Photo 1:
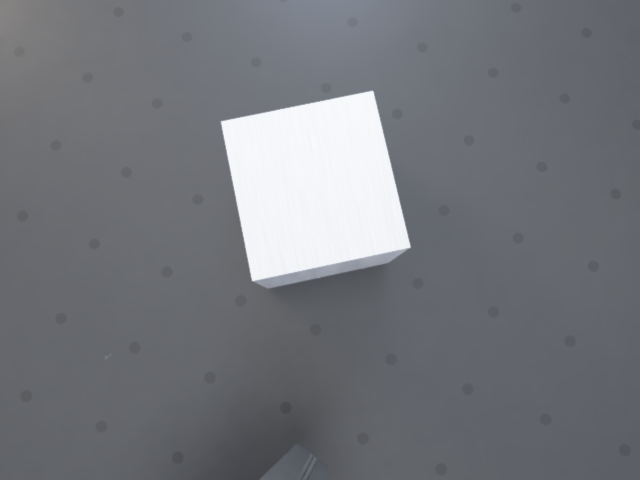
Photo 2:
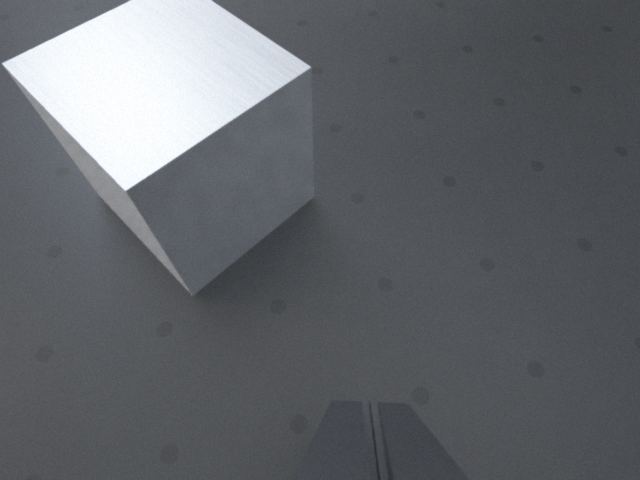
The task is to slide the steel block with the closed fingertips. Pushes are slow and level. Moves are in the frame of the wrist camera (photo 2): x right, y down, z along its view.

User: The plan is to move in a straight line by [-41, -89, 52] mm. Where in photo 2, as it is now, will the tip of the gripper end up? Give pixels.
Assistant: [230, 87]

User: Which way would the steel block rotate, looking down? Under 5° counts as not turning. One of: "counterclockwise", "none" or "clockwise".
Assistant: counterclockwise
